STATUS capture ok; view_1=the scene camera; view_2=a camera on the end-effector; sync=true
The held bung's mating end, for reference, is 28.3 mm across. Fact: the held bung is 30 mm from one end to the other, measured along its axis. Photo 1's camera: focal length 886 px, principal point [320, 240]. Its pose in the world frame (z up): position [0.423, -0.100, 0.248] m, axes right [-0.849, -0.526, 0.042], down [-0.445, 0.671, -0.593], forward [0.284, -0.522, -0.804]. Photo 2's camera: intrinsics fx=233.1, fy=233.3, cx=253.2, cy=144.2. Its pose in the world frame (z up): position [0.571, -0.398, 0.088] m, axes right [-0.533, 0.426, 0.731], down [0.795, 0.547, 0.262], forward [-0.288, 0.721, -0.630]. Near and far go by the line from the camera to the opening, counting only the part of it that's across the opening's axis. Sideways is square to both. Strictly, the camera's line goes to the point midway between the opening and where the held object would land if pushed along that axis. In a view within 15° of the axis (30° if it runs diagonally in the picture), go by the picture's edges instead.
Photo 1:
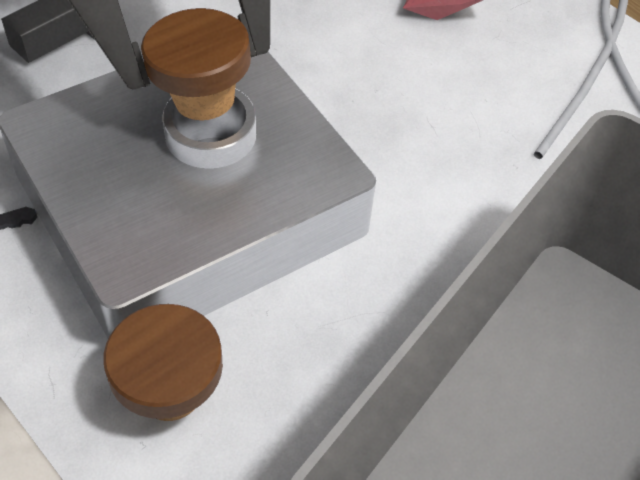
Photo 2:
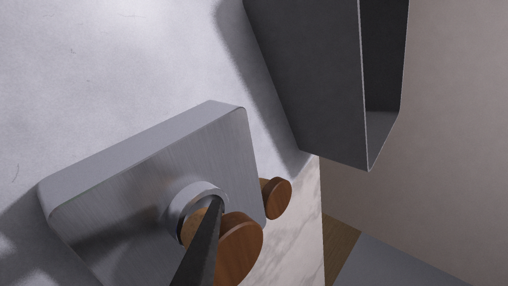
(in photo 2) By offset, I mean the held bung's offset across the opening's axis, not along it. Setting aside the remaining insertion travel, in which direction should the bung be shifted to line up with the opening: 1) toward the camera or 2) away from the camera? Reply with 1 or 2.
2

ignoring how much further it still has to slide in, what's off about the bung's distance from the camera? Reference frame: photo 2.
it's too close

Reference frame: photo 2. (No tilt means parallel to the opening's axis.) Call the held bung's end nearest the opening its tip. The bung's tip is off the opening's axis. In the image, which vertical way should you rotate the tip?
Down

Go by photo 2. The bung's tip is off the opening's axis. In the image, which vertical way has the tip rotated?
Up

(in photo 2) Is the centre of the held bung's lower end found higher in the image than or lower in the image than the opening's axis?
lower
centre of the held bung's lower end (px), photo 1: [204, 99]
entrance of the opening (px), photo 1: [209, 114]
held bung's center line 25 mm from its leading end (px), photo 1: [196, 49]
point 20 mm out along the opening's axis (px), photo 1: [206, 77]
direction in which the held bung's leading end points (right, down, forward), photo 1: [0.02, 0.62, 0.78]
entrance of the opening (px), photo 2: [205, 218]
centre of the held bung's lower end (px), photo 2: [200, 226]
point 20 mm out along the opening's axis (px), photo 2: [228, 236]
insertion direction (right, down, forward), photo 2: [-0.73, -0.26, 0.63]
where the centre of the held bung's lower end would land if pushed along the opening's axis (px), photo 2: [196, 223]
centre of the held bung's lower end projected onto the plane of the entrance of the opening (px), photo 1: [205, 105]

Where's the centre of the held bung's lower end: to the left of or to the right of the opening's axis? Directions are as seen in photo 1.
left

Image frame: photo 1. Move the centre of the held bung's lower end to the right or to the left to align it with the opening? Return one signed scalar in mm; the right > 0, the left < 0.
1.2
